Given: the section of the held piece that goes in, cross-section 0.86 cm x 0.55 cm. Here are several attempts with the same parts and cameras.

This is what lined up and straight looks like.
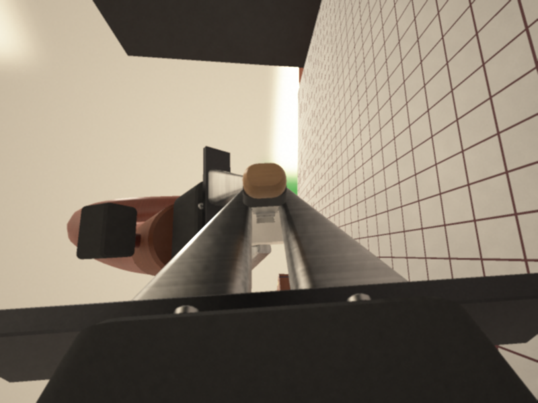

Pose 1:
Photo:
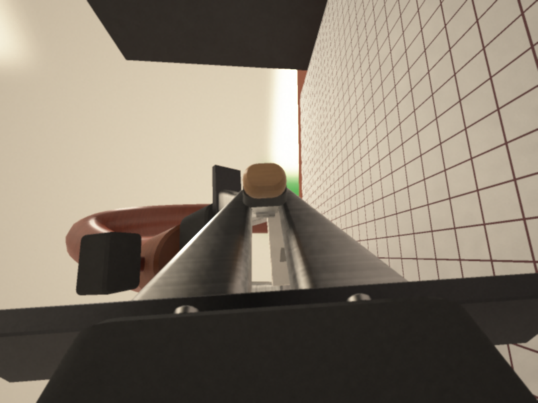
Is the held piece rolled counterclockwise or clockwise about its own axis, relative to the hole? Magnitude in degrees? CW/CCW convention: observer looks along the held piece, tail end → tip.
Clockwise, 0.8°
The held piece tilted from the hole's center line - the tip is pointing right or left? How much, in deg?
0.0°
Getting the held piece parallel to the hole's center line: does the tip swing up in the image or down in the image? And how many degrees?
0.0°
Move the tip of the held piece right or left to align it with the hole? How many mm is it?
Right, 11.4 mm
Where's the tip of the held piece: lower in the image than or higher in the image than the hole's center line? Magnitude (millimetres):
Higher, 19.6 mm
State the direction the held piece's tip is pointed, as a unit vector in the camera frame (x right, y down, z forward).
[-0.01, 0.26, 0.97]
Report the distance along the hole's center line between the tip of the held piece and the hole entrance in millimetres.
Unclear from nearly end-on: probably 0 to 3 mm. A look from the side would settle it.

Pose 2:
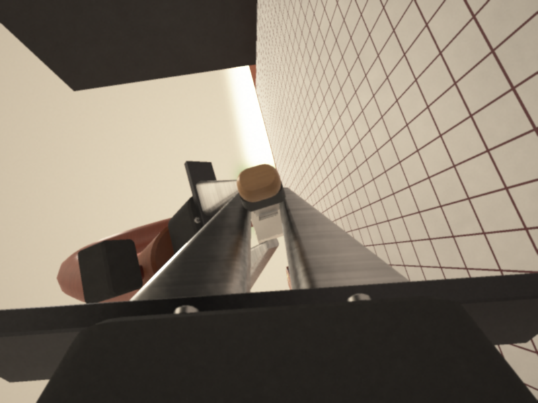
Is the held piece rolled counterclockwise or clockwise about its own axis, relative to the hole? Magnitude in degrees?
Clockwise, 1.7°
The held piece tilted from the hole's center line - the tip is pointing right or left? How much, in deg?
Right, 3.9°
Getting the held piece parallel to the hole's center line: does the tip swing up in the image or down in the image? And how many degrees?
Down, 1.3°
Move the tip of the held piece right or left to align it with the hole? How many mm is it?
Left, 0.9 mm
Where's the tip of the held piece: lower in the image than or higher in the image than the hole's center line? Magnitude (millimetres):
Lower, 2.6 mm
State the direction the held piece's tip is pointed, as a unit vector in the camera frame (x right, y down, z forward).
[0.06, 0.24, 0.97]
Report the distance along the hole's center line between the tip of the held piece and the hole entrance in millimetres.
Unclear from nearly end-on: probably 2 to 16 mm. A look from the side would settle it.

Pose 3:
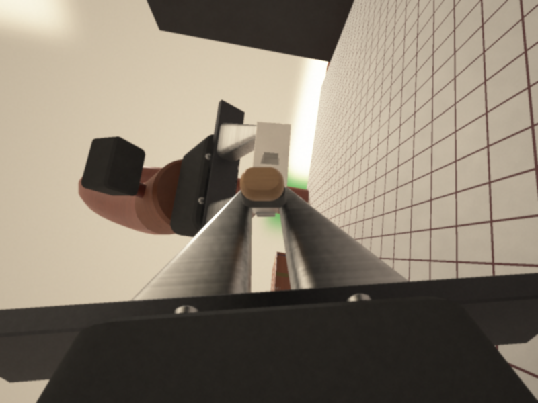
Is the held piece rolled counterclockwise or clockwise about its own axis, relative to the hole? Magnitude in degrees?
Counterclockwise, 4.7°
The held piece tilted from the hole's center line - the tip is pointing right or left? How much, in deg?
Right, 1.4°
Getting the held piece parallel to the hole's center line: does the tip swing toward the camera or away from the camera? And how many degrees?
Toward, 1.7°
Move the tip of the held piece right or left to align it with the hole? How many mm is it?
Right, 1.5 mm
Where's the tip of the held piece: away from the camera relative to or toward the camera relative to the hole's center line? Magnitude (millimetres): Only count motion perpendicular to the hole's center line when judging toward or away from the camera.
Toward, 28.2 mm
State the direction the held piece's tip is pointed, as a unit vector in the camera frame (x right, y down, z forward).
[0.02, 0.23, 0.97]
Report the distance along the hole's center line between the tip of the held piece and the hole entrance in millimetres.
0.5 mm

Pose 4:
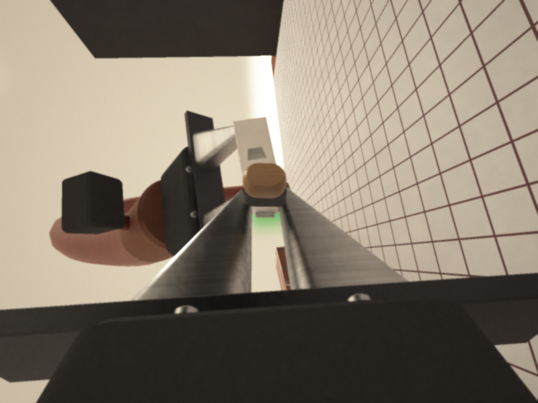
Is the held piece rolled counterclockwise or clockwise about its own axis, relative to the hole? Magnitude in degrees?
Clockwise, 11.6°
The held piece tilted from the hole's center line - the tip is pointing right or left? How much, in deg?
Right, 1.0°
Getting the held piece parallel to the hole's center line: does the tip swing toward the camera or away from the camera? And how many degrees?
Toward, 0.5°
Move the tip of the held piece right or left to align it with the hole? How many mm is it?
Left, 4.0 mm
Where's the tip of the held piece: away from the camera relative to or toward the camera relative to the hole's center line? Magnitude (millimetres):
Toward, 31.4 mm
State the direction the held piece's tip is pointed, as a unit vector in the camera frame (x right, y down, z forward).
[-0.01, 0.26, 0.97]
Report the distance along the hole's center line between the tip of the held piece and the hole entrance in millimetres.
0.2 mm

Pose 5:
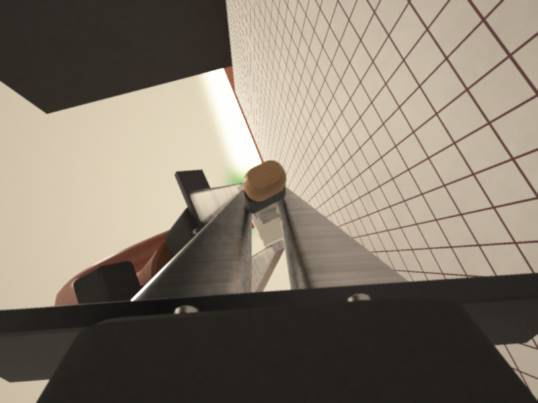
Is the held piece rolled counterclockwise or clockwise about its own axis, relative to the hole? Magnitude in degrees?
Counterclockwise, 2.2°
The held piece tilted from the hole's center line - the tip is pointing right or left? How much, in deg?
0.0°
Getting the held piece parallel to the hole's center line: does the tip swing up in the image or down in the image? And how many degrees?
0.0°
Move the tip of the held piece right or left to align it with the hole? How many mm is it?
Right, 1.8 mm
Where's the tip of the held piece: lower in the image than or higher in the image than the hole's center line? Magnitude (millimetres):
Lower, 0.5 mm
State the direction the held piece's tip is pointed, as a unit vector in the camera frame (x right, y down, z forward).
[-0.01, 0.26, 0.97]
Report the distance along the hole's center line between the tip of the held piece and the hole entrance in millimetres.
Unclear from nearly end-on: probably 0 to 10 mm. A look from the side would settle it.

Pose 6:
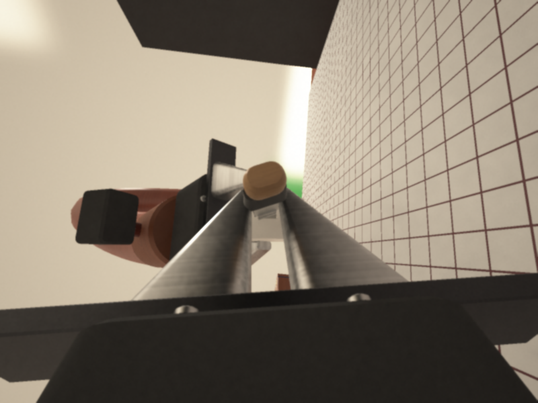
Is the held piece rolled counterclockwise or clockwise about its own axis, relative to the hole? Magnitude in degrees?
Counterclockwise, 19.0°
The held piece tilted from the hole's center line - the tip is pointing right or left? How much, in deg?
0.0°
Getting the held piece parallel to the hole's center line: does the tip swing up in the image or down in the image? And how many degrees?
0.0°
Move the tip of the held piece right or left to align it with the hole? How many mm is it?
Right, 1.0 mm
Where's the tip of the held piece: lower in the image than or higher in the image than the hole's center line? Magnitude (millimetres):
Lower, 1.6 mm
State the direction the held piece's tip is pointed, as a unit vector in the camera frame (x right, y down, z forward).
[-0.01, 0.26, 0.97]
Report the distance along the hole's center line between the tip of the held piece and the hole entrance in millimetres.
Unclear from nearly end-on: probably 0 to 9 mm. A look from the side would settle it.
